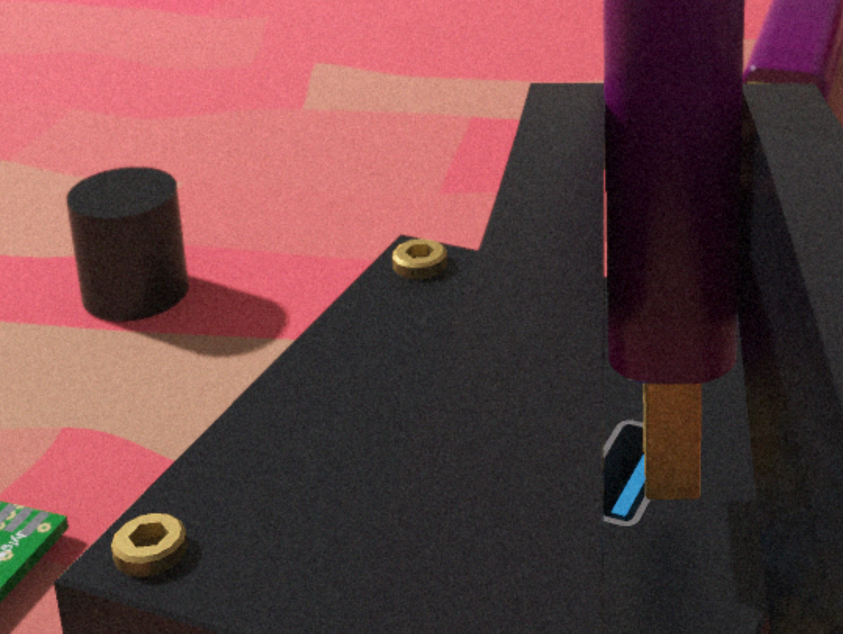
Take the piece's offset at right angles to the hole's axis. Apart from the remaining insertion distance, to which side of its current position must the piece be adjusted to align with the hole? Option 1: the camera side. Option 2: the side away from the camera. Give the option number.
2
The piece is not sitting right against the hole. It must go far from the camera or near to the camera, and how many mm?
Far from the camera, by 5.7 mm.
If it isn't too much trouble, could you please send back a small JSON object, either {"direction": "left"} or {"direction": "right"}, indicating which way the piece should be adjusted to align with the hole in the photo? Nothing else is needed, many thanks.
{"direction": "left"}
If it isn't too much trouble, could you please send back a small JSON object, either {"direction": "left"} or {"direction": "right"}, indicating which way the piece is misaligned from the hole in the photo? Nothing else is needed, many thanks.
{"direction": "right"}
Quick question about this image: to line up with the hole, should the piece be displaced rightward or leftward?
It should be displaced leftward.
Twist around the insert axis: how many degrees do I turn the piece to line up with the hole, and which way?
21.0°, clockwise
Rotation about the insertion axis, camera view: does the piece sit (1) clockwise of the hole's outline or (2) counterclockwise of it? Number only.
2
